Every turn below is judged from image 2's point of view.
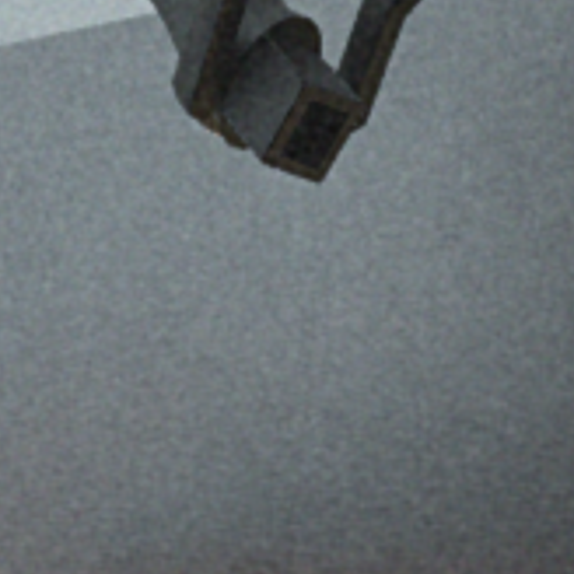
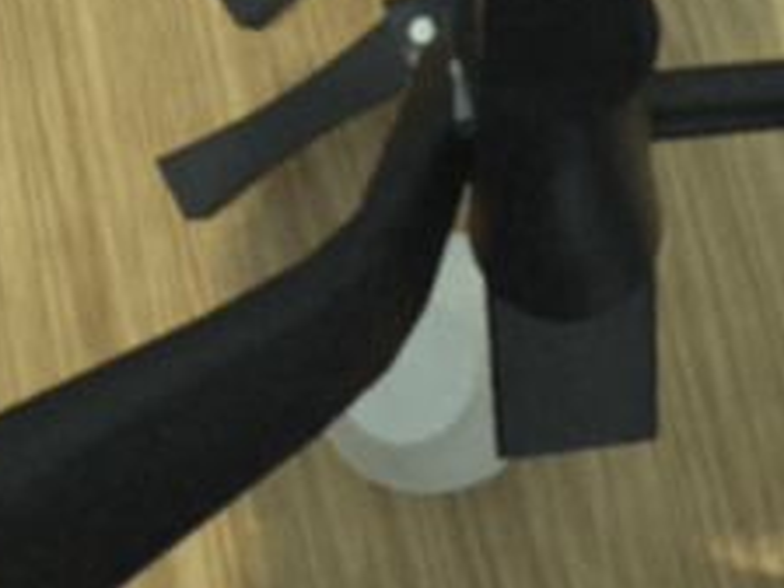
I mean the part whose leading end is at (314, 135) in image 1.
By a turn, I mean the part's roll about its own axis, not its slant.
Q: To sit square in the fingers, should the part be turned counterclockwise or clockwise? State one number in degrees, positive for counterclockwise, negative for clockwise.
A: -13
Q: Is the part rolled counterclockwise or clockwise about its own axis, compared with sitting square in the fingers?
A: counterclockwise
